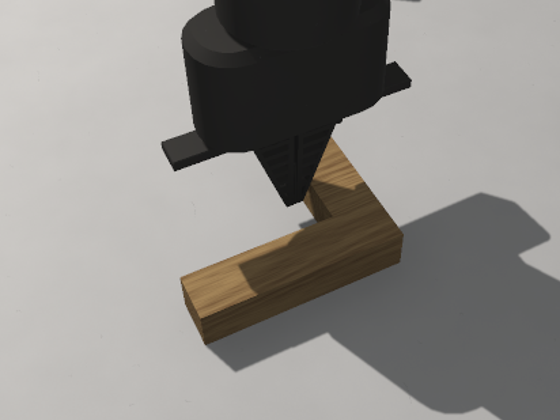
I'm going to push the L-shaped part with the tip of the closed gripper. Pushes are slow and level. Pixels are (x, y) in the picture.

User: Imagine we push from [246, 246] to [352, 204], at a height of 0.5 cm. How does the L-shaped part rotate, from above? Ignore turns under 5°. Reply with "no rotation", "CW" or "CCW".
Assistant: no rotation
